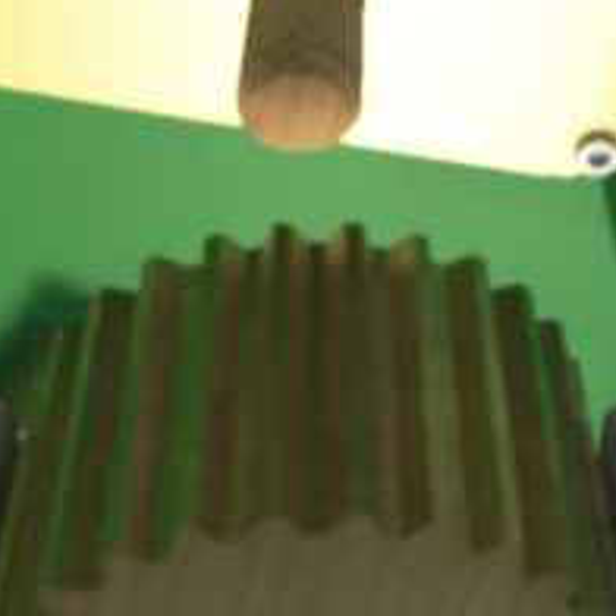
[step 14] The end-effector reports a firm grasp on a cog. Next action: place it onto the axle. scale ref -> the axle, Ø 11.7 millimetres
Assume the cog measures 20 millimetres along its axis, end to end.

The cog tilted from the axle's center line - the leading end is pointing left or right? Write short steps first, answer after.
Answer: Leading end at x=311, y=420
10 mm back along its center line: x=309, y=553
If it were straight, that would be at x=303, y=554
The difference has a component of 6.0 px right
At about 15.55 px/mm, that's 6.0 / 15.55 = 0.4 mm
Its back end leans asin(0.4 / 10) = 2° that way, so its leading end points left
Answer: left
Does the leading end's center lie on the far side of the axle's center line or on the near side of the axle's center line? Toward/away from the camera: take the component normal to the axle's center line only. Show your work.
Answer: Leading end at x=311, y=420, axle at x=298, y=113
Gap along the axis ≈ 29.9 mm
Pushed straight on, it lands at x=327, y=133
Its miss has a component of 18.4 px to the far side
Scale that way ≈ 8.56 px/mm
Offset = 18.4 / 8.56 = 2.1 mm
Answer: far side
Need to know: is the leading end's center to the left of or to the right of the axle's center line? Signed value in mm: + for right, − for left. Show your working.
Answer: Leading end at x=311, y=420, axle at x=298, y=113
Gap along the axis ≈ 29.9 mm
Pushed straight on, it lands at x=327, y=133
Its miss has a component of 30.9 px right
Scale that way ≈ 11.24 px/mm
Offset = 30.9 / 11.24 = 2.7 mm
Answer: 2.7
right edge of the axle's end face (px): x=347, y=115
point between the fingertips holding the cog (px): x=314, y=486
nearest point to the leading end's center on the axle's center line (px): x=273, y=398
